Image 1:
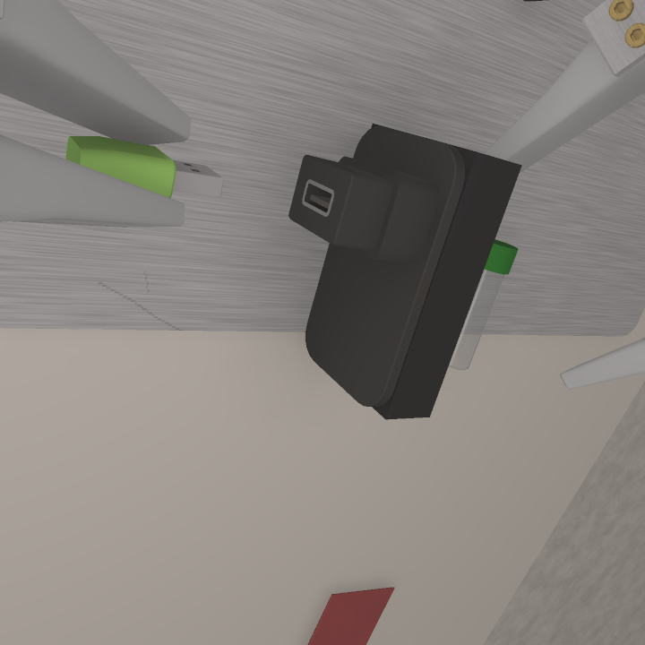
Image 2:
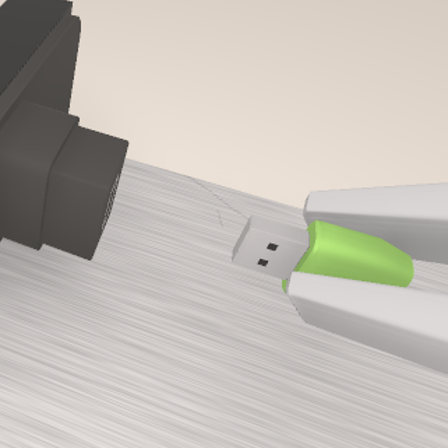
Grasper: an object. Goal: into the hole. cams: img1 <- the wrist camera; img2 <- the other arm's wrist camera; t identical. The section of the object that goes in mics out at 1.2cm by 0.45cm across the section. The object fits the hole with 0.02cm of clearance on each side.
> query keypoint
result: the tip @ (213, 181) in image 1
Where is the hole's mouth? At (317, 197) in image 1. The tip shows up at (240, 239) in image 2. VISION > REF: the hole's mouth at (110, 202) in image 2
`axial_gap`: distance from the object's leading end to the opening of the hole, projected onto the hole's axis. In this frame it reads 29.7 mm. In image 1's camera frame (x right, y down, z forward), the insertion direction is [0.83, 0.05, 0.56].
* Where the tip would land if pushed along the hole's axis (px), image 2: (111, 196)
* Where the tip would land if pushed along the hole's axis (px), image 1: (319, 201)

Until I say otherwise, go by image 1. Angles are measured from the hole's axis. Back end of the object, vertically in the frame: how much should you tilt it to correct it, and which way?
2°, up

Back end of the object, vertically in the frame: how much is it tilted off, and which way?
2°, down
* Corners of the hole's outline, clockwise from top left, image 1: (308, 182), (332, 194), (327, 213), (303, 200)

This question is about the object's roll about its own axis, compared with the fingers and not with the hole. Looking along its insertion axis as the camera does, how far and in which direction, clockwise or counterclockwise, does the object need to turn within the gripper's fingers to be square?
It needs to turn 25° counterclockwise in the fingers.

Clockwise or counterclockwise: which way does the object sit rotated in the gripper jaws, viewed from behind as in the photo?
Clockwise
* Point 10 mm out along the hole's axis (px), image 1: (284, 191)
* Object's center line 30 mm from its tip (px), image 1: (76, 159)
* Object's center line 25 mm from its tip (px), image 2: (363, 276)

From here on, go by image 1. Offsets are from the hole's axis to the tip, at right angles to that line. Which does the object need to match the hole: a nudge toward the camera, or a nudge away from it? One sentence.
It needs a nudge away from the camera.

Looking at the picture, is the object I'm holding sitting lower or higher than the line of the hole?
lower

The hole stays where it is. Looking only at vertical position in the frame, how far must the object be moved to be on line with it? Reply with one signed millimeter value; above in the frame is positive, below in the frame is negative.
+0.9 mm
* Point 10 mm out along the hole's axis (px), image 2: (151, 216)

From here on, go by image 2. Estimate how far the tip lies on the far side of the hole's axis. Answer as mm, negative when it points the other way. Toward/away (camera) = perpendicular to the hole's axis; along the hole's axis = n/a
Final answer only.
-0.6

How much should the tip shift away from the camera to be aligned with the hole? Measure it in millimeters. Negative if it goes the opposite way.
+0.6
